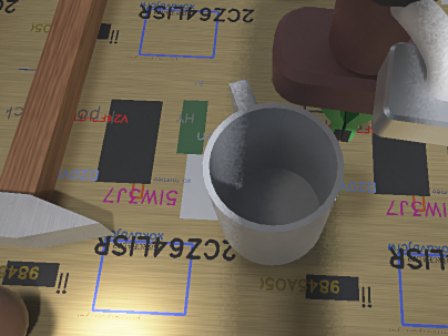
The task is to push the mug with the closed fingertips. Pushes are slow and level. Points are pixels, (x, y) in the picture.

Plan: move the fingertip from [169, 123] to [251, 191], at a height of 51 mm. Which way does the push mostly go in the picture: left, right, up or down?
right

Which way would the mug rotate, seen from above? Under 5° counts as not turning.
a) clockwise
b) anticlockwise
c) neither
b
